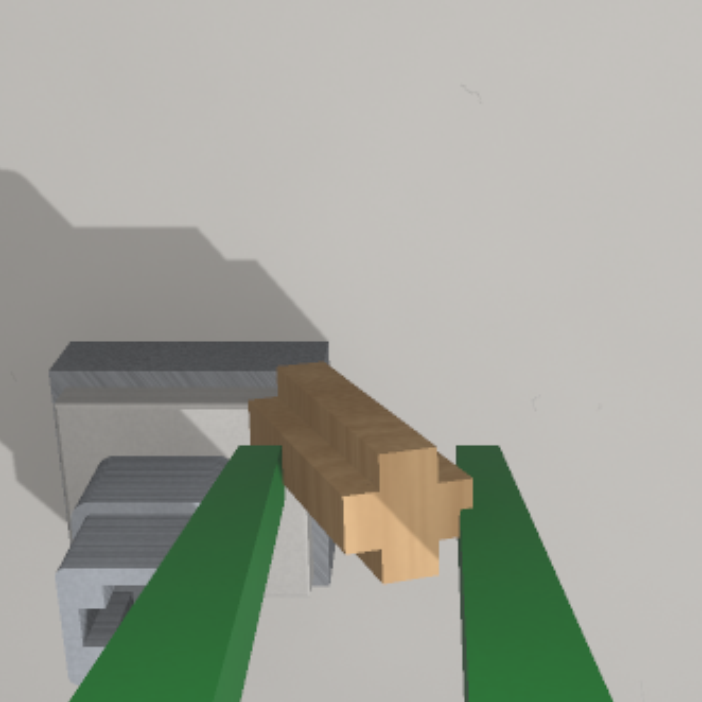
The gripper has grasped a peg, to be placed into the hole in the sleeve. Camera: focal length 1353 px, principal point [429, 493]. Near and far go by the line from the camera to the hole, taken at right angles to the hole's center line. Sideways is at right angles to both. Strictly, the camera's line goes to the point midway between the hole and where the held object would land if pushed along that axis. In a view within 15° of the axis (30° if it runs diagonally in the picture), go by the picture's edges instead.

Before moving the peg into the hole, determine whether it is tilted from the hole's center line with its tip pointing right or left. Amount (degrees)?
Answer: Left, 18 degrees
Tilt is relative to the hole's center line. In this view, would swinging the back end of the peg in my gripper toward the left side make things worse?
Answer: No
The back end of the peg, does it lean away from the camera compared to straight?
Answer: No
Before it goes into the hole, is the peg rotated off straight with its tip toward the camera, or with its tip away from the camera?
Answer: It's rotated with its tip away from the camera.
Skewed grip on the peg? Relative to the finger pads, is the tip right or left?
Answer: Left
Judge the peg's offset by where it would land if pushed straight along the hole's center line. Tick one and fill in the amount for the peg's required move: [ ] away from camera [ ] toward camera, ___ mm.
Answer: Away from camera, 43.1 mm
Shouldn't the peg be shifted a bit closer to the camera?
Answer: No
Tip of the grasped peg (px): [302, 417]
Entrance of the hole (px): [129, 628]
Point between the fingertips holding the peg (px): [370, 467]
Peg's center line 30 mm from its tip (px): [382, 491]
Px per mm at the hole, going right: 7.2
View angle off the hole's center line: 33 degrees
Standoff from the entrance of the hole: 10.8 mm
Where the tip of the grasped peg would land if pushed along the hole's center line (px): [310, 386]
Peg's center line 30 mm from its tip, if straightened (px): [278, 526]
